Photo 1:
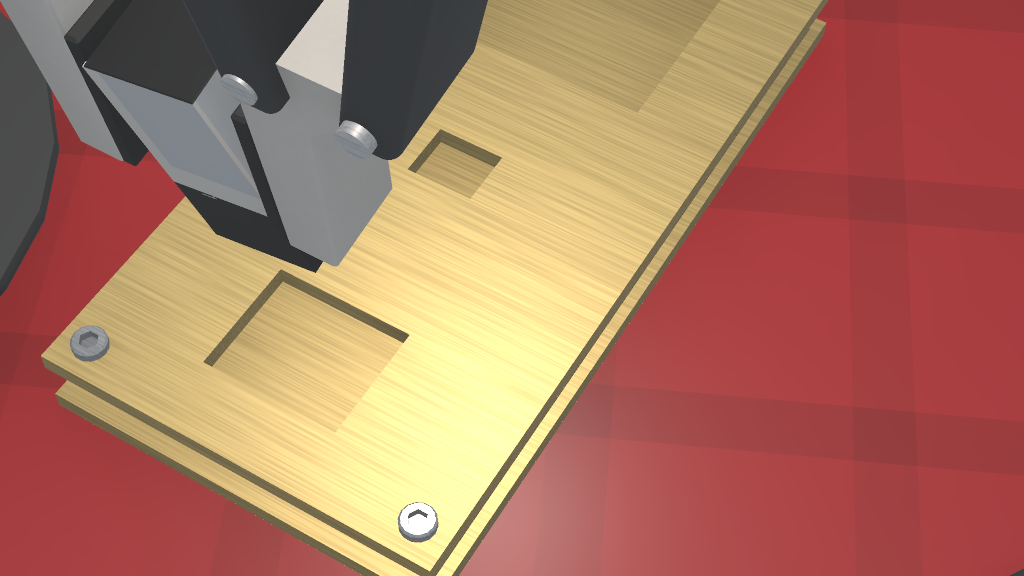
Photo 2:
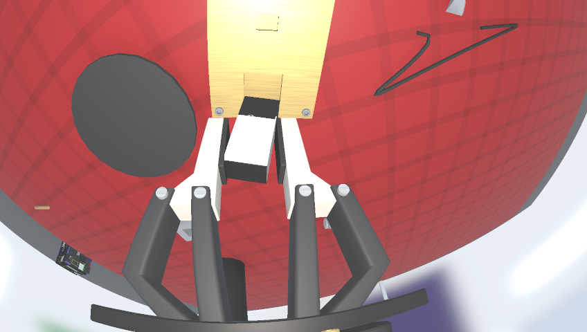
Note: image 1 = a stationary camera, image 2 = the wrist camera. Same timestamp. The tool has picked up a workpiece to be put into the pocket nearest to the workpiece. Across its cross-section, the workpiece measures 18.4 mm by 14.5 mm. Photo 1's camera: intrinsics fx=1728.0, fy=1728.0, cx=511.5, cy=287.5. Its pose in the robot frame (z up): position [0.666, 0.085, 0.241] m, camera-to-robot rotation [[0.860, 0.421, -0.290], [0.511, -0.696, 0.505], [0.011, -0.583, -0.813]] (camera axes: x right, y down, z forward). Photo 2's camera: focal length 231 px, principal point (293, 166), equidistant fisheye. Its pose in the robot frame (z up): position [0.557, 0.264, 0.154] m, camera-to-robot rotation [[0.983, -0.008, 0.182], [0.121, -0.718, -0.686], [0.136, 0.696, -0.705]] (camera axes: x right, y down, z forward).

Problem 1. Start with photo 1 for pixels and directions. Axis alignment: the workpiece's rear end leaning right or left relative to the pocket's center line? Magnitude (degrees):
17 degrees left

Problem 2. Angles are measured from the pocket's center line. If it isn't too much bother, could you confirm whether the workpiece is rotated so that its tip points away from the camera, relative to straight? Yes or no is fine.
Yes

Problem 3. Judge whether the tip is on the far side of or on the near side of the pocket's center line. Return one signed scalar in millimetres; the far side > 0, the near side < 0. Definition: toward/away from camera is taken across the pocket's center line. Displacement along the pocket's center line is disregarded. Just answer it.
+2.8

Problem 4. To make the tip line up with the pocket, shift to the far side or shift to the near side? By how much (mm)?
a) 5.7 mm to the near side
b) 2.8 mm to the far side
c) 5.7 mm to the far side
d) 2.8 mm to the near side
d

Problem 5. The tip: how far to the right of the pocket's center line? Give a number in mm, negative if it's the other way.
+0.8

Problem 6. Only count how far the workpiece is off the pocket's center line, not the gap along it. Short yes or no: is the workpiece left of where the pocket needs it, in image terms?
No
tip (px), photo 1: (292, 213)
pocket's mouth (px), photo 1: (307, 348)
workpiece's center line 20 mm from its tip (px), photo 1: (236, 134)
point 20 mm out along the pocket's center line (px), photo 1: (295, 273)
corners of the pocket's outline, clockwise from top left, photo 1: (280, 269), (409, 334), (335, 432), (203, 362)
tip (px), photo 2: (262, 108)
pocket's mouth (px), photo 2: (262, 88)
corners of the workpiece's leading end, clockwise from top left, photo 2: (244, 95), (280, 100), (277, 119), (245, 115)
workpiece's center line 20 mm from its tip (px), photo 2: (254, 135)
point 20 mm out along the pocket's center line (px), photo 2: (263, 102)
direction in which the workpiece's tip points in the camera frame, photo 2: [0.09, -0.82, 0.56]
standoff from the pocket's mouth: 30.7 mm
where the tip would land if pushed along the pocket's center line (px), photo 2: (260, 84)
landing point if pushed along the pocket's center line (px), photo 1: (310, 333)
